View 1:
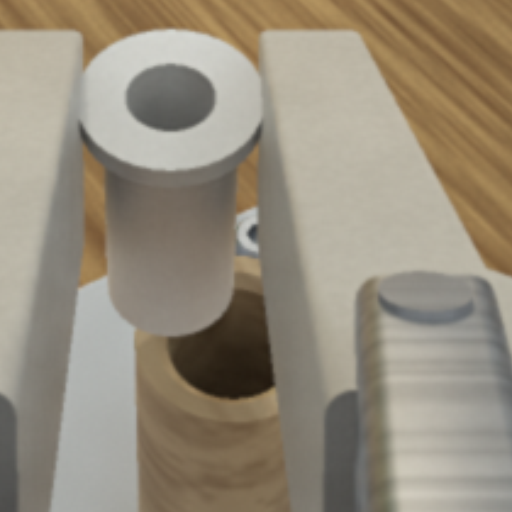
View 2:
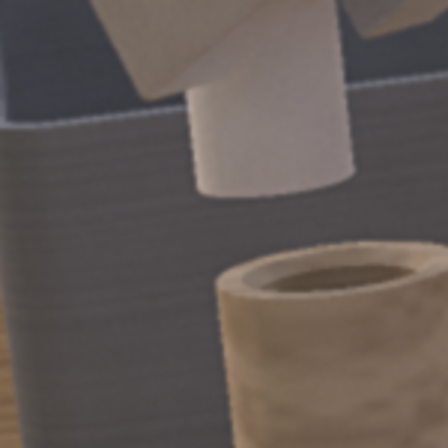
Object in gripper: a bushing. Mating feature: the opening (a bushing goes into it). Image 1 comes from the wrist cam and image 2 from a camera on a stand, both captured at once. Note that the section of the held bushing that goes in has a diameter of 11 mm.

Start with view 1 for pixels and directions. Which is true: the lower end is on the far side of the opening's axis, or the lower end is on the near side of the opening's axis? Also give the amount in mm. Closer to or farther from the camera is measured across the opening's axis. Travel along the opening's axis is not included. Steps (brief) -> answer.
View 1: lower end at [170, 282], opening at [232, 335]
View 2: lower end at [275, 180], opening at [337, 269]
Let g be the gap along the axis, d the offset away from view 1's camera, and s the offset to the right in view 1
s ≈ -5.5 mm
In view 1 it looks 4.1 mm out along the axis: 0.58 g + 0.82 d + 0.02 s = 4.1
In view 2 it looks 6.7 mm out along the axis: 0.98 g + 0.14 d + 0.15 s = 6.7
Solving: g = 7.7 mm, d = -0.3 mm
=> Near side, 0.3 mm
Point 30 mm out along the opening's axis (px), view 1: [240, 107]
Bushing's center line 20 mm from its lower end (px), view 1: [170, 127]
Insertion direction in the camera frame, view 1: [0.00, 0.78, 0.62]
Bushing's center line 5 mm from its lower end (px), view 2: [267, 110]
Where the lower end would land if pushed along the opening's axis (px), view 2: [287, 287]
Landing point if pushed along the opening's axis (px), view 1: [170, 335]
